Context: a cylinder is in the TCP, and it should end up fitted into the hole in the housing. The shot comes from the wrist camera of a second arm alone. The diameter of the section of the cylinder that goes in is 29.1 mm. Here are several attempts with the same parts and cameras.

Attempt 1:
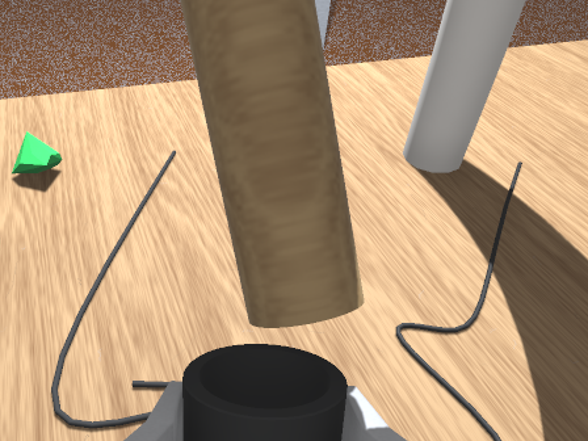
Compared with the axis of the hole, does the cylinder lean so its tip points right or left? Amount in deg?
Right, 14°

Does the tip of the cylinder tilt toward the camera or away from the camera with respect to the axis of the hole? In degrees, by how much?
Toward, 6°

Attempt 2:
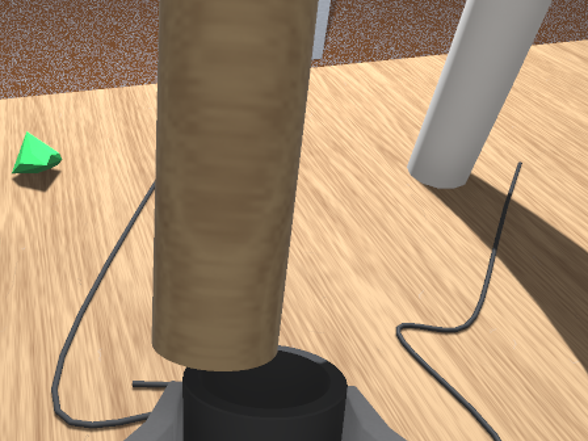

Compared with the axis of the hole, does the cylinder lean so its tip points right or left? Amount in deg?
Left, 3°

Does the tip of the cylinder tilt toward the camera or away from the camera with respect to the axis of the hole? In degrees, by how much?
0°
